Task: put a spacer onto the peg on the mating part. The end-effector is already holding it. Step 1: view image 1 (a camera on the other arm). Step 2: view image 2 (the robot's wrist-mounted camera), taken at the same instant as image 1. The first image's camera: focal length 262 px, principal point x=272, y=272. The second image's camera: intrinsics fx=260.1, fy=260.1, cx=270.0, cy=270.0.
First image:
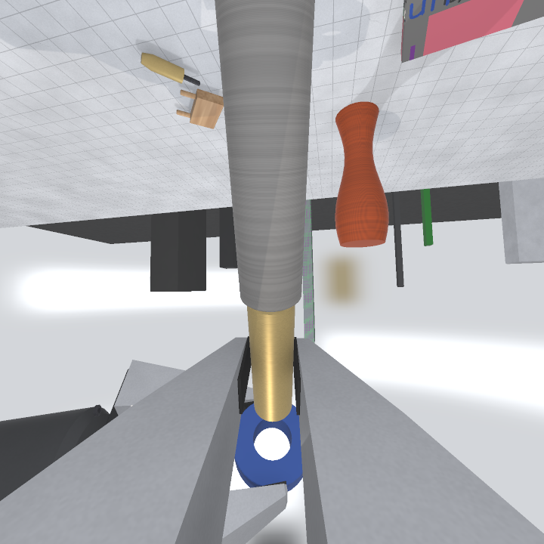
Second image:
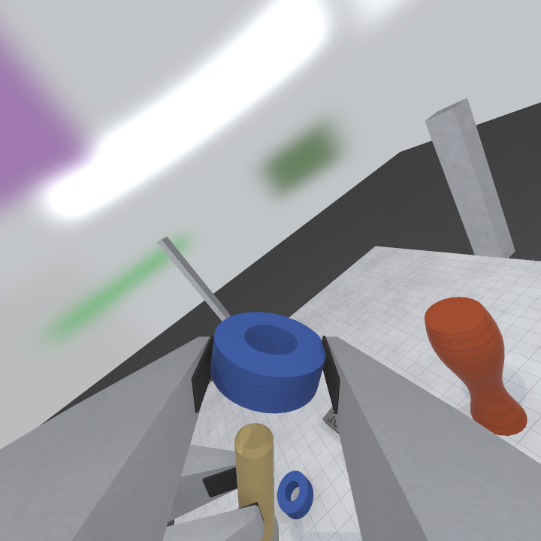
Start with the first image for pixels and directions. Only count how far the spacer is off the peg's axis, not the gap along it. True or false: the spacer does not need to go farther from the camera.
True
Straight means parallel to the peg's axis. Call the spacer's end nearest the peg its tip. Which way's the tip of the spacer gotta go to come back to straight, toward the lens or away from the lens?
Away
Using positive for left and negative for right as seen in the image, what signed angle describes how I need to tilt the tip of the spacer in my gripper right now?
2°
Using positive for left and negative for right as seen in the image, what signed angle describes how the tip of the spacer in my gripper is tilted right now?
-2°
